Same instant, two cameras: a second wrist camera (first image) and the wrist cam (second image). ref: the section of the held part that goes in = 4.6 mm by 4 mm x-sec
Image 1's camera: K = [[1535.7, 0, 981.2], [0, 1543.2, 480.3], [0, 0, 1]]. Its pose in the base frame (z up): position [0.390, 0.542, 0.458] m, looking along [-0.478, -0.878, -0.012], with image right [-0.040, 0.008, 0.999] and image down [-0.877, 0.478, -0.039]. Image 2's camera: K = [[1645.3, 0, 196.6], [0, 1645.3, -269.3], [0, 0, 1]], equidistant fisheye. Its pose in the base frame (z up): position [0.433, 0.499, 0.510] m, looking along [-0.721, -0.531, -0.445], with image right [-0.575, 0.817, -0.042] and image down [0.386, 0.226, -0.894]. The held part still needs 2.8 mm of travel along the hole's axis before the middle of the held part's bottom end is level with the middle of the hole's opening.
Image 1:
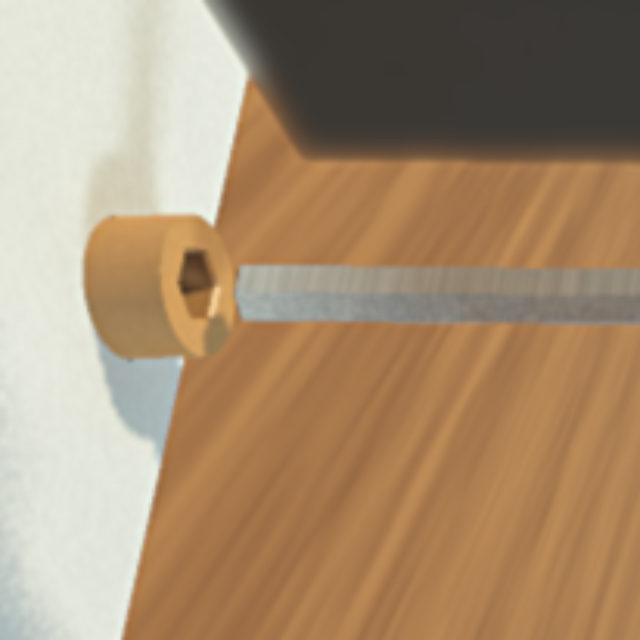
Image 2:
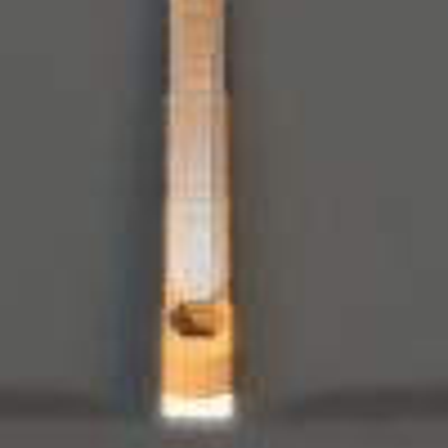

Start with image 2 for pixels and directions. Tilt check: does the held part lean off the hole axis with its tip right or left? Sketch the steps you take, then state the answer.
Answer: Tip at [197, 285]
30 mm back along its center line: [197, 15]
If it were straight, that would be at [181, 22]
The difference has a component of 16.1 px right
At about 12.6 px/mm, that's 16.1 / 12.6 = 1.3 mm
Its tail end leans asin(1.3 / 30) = 2° that way, so its tip points left
=> Left
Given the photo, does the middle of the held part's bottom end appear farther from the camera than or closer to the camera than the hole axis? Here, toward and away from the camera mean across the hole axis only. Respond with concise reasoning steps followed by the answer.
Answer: Image 2: tip at [197, 285], hole at [198, 317]
Image 1: tip at [245, 293], hole at [199, 285]
Let g be the gap along the axis, d the offset away from image 2's camera, and s the offset to the right in image 2
s ≈ 0.0 mm
In image 2 it looks 2.9 mm out along the axis: 0.68 g + 0.73 d = 2.9
In image 1 it looks 3.0 mm out along the axis: 0.89 g + 0.39 d - 0.24 s = 3.0
Solving: g = 2.8 mm, d = 1.4 mm
=> Farther
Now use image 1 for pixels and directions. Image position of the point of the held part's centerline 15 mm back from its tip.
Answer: [446, 295]
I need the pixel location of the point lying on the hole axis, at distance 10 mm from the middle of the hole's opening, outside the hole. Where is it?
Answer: [334, 279]
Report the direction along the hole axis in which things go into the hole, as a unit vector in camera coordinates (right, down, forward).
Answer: [-1.00, 0.04, 0.01]
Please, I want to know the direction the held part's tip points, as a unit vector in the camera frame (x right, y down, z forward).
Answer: [-1.00, -0.01, 0.01]
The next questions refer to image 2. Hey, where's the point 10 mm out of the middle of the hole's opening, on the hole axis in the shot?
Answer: [193, 239]
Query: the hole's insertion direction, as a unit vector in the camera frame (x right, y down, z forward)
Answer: [0.04, 0.89, 0.45]
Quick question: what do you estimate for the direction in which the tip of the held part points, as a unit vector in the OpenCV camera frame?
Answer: [0.00, 0.91, 0.42]
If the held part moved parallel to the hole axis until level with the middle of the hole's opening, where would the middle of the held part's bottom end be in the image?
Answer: [198, 307]
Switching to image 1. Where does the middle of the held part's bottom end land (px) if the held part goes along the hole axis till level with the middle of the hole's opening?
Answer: [207, 294]
